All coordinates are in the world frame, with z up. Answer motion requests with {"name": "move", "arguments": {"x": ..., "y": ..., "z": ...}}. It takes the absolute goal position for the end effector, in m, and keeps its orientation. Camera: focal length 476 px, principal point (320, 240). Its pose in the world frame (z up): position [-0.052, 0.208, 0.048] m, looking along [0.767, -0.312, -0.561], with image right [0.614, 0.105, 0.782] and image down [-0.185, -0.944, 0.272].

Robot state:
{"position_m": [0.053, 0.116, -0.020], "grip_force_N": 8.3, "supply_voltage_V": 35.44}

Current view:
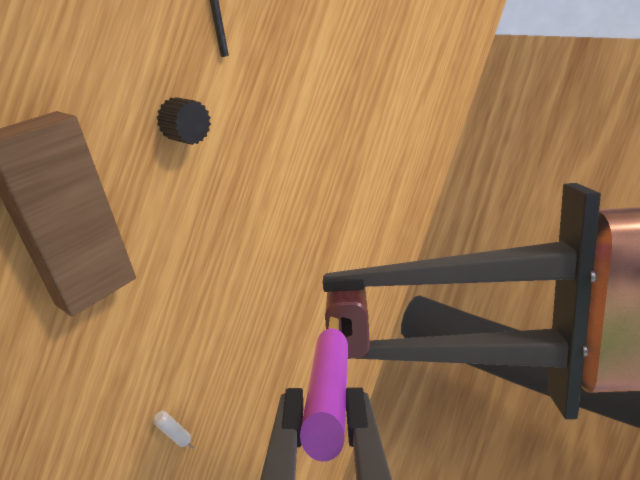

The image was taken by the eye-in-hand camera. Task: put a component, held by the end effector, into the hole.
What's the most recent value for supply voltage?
35.44 V
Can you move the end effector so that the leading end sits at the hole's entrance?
{"name": "move", "arguments": {"x": 0.057, "y": 0.115, "z": -0.016}}
